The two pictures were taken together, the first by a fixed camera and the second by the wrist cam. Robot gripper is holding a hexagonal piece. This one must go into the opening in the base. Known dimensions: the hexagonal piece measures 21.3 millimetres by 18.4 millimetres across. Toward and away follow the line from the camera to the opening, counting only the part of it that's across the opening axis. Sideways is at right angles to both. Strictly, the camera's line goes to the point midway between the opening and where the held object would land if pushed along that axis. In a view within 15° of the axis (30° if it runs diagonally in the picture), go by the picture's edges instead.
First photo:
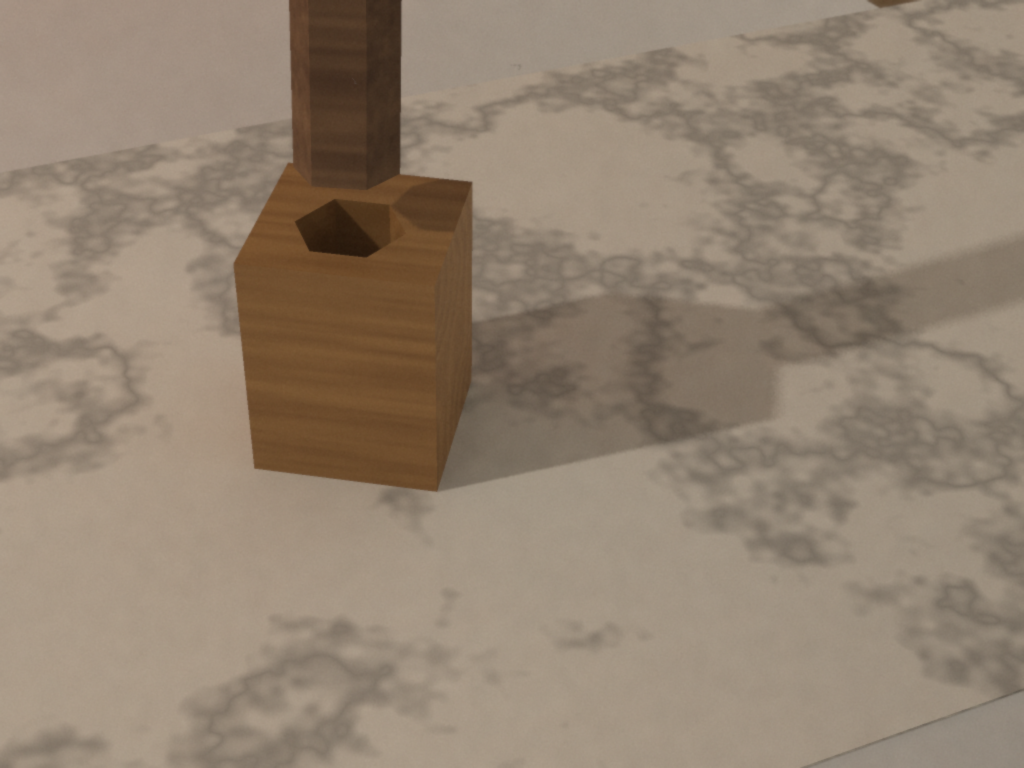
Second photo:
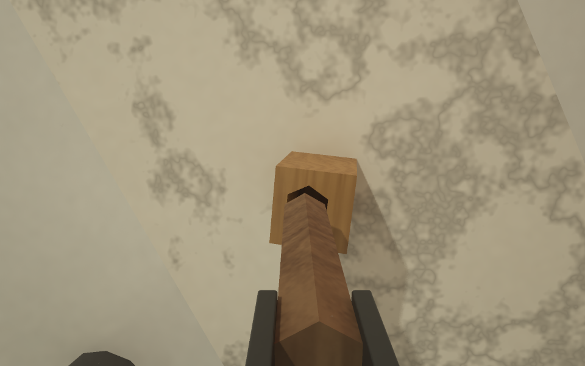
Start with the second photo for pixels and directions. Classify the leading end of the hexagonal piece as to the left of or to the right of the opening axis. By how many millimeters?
Right, 0.4 mm
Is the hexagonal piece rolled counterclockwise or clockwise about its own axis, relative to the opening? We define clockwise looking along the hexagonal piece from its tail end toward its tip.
Counterclockwise
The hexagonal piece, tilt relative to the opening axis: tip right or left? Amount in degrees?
Left, 8°
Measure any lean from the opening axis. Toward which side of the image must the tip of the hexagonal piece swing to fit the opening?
Right
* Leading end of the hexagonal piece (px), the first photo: [346, 170]
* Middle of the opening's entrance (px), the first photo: [350, 227]
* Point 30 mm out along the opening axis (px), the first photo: [343, 94]
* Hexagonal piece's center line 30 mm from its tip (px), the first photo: [345, 21]
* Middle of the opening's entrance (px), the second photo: [306, 208]
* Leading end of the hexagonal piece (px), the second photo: [304, 215]
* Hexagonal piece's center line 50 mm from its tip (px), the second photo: [308, 259]
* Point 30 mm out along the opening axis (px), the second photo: [298, 227]
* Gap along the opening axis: 13.0 mm
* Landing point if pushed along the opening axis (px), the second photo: [307, 207]
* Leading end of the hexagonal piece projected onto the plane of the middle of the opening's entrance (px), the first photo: [349, 225]
